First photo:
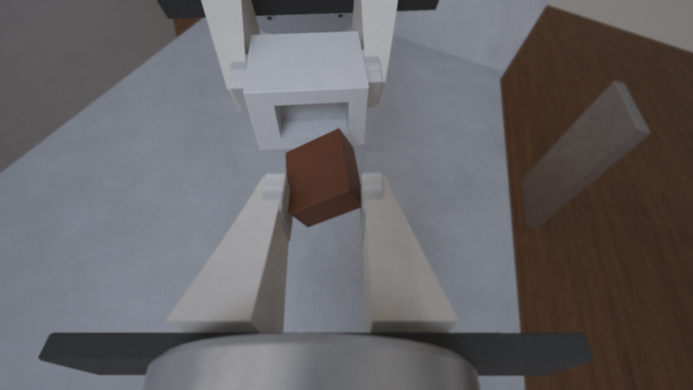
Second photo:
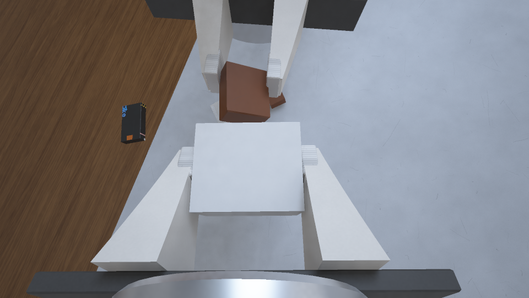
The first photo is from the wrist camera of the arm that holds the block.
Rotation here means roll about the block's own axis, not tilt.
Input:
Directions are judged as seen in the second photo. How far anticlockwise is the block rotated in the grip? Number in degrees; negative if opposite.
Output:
-26
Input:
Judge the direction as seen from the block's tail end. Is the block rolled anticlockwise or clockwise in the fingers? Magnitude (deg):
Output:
anticlockwise, 26°
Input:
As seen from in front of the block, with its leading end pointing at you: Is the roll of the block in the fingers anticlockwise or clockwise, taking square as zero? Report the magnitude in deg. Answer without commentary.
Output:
clockwise, 26°
